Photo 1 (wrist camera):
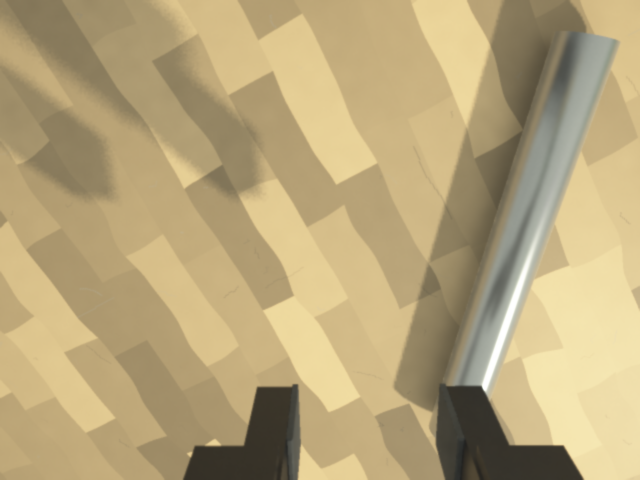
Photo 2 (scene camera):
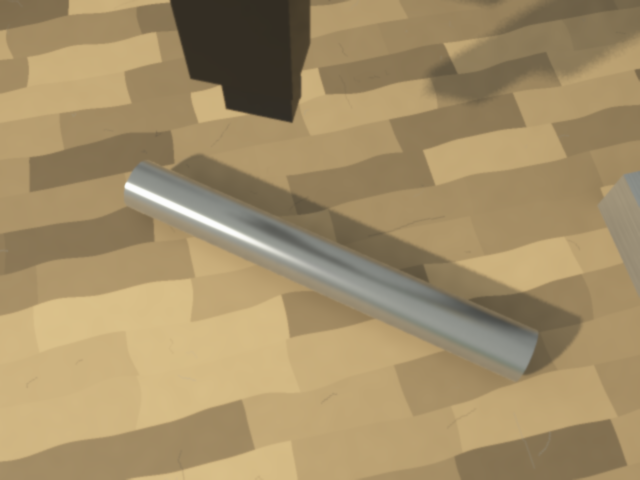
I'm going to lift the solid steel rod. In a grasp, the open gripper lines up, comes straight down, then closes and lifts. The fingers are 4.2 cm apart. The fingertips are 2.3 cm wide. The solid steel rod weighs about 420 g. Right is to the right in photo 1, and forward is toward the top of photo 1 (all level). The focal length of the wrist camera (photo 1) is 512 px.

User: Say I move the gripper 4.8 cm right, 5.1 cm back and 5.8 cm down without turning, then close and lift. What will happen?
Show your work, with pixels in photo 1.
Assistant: Open fingertips: (417, 425) and (512, 425)
Their height above the table: 0.6 cm
Way in: clear.
The fingers overlap it by 1.4 cm from their tips.
Width at the pads: 2.2 cm
Once gripped, the pads press on it about 5° from head-on.
Weight: about 420 g
Center of mass: (510, 262), 7.8 cm horizontally from the middle of where it's gripped
That's more twist than the pads can resist.
Answer: It swings in the fingers, since they grip too far from its center of mass.
